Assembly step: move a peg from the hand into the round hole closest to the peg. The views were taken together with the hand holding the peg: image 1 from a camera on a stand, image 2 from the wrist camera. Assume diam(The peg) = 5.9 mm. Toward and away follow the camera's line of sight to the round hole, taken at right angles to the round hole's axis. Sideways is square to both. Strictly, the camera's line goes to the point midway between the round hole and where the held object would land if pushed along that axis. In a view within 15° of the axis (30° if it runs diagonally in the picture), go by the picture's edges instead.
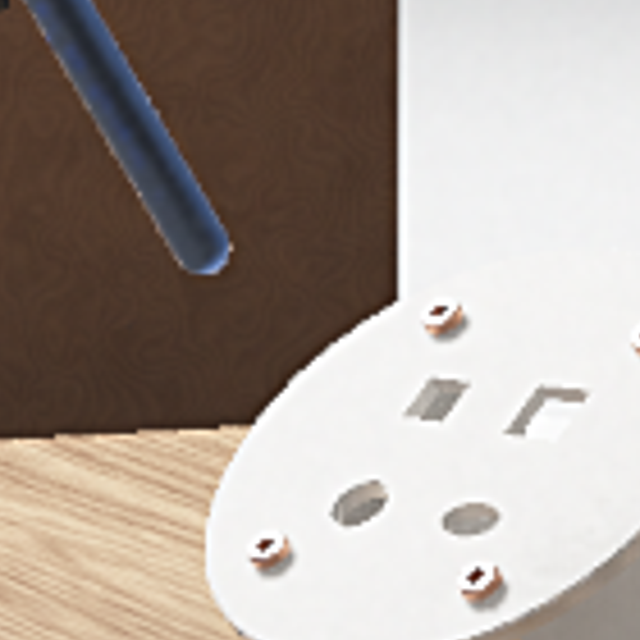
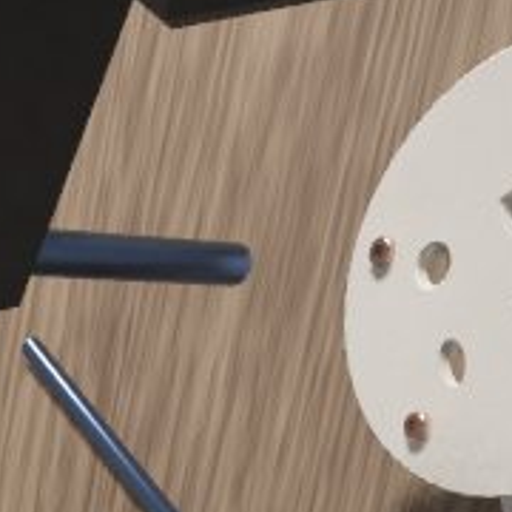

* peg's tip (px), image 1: [213, 268]
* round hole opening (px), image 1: [359, 504]
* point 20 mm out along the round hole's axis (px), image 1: [277, 373]
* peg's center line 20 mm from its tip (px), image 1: [126, 118]
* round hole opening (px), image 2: [432, 265]
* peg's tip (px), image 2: [248, 265]
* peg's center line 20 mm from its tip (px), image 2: [130, 258]
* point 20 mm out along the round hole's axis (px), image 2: [330, 267]
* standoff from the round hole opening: 35 mm
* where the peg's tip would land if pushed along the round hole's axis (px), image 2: [434, 262]
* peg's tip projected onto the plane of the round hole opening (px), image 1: [360, 500]
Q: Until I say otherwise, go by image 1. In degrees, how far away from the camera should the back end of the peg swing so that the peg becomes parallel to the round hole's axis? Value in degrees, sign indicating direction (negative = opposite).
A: -4
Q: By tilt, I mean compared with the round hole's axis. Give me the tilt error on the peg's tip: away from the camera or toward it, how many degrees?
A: Toward the camera, 4°
